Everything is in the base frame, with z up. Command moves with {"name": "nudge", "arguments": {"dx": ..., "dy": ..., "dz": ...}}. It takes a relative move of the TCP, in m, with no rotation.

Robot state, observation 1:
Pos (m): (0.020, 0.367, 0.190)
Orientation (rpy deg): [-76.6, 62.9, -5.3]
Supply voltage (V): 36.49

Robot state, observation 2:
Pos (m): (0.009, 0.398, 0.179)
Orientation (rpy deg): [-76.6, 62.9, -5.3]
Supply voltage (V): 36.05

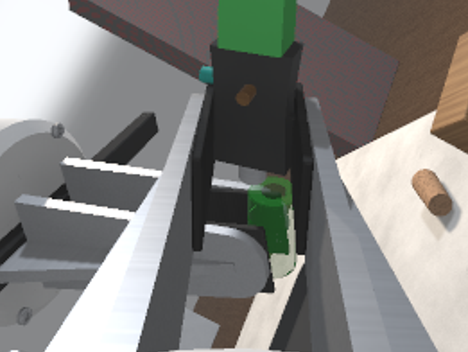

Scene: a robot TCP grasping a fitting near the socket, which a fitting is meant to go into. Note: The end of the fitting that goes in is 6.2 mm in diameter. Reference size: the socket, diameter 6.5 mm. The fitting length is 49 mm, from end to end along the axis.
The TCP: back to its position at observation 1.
{"name": "nudge", "arguments": {"dx": 0.011, "dy": -0.031, "dz": 0.011}}
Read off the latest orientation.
[-76.6, 62.9, -5.3]
